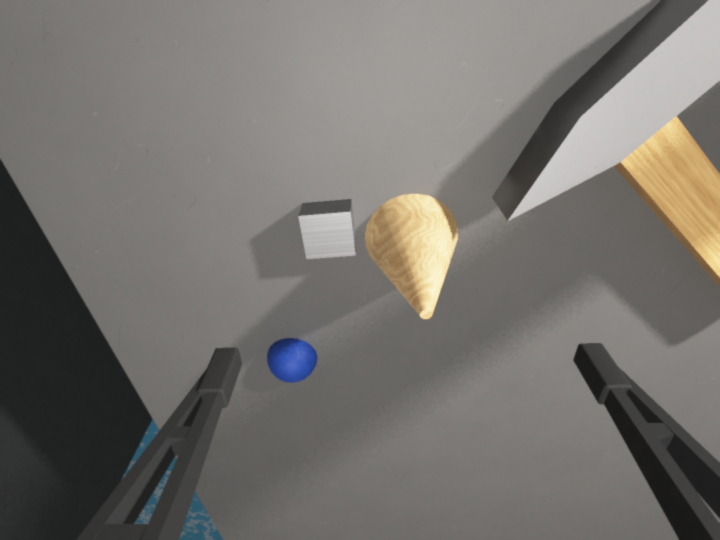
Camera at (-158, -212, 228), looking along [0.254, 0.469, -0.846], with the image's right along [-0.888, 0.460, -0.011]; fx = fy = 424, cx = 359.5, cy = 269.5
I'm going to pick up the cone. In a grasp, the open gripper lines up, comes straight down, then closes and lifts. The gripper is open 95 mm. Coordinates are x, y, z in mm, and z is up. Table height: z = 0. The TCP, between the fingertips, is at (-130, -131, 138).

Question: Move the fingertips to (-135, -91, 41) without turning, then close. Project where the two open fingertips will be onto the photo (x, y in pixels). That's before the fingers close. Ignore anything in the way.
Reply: (339, 272) and (522, 269)

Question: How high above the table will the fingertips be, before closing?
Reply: 41 mm

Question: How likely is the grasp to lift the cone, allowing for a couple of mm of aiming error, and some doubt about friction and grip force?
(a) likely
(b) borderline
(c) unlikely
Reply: a

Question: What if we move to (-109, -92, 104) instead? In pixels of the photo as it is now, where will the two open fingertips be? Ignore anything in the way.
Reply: (274, 377) and (507, 374)

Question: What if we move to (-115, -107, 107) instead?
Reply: (266, 351) and (514, 348)

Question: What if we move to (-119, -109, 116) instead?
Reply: (268, 362) and (531, 359)

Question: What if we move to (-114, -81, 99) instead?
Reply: (303, 381) and (525, 378)
